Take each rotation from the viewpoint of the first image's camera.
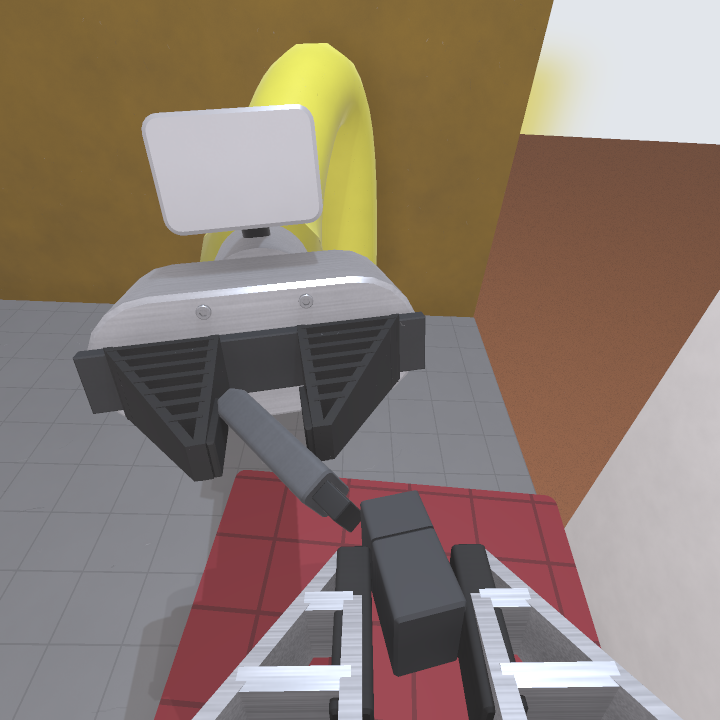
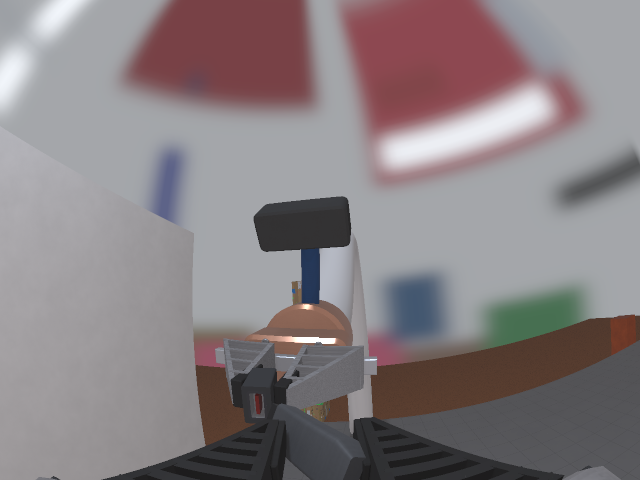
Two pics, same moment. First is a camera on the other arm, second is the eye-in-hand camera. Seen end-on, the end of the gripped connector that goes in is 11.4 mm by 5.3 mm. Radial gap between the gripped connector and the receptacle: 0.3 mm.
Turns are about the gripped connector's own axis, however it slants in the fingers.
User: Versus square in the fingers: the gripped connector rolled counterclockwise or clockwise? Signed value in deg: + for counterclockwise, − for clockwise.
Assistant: 24

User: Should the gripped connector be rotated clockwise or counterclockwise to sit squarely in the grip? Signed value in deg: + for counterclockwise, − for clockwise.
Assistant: -24
